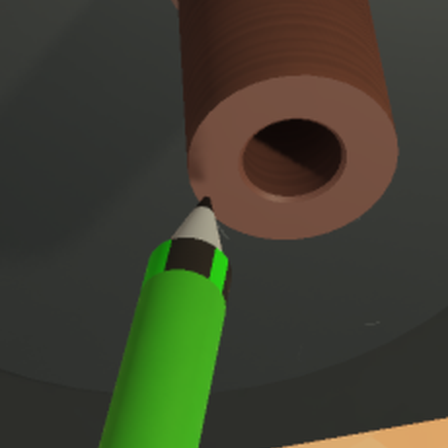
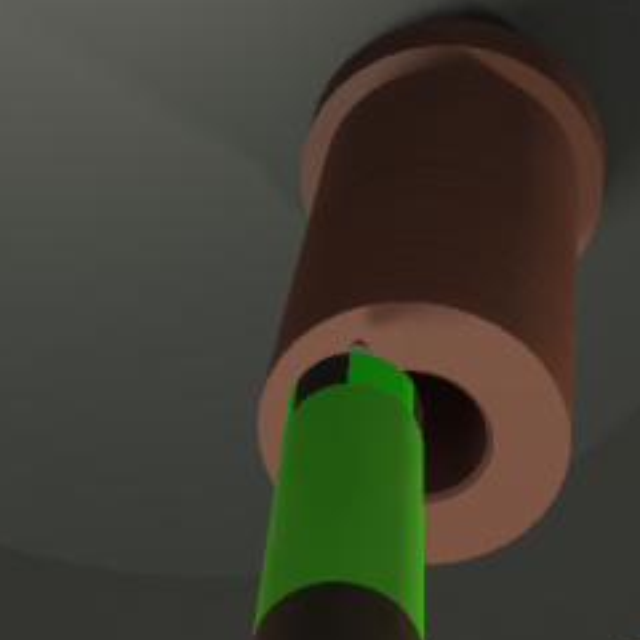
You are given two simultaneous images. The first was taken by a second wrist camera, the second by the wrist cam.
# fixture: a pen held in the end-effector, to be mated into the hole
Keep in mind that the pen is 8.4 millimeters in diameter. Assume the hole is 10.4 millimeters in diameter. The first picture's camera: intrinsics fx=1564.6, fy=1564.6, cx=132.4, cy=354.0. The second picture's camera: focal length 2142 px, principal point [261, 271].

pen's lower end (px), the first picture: [206, 199]
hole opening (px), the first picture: [292, 161]
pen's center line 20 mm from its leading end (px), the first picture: [178, 320]
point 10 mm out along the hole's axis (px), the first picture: [300, 225]
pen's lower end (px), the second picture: [359, 345]
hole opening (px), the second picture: [412, 437]
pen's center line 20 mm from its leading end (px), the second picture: [350, 465]
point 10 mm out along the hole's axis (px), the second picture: [400, 521]
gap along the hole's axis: 0.002 m
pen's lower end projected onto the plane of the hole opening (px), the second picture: [363, 327]
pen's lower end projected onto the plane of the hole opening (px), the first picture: [205, 184]
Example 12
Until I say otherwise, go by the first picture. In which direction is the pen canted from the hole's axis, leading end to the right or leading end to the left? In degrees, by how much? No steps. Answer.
10 deg right
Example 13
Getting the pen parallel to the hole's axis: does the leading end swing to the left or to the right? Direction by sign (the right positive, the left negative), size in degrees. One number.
-10
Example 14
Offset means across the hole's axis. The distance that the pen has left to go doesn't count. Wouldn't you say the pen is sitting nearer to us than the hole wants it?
No
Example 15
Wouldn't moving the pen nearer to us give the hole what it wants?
Yes
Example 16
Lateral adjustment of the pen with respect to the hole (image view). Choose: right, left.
Right
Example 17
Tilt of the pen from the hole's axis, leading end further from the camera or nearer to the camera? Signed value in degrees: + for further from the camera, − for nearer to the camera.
+7
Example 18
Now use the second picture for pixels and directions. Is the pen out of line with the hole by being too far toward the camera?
Yes
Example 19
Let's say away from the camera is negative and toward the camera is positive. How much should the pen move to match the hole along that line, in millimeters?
-8 mm
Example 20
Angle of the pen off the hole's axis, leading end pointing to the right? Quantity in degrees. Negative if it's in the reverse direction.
-3
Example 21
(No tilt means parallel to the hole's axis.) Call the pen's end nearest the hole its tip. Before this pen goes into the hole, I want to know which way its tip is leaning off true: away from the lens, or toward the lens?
Away from the lens
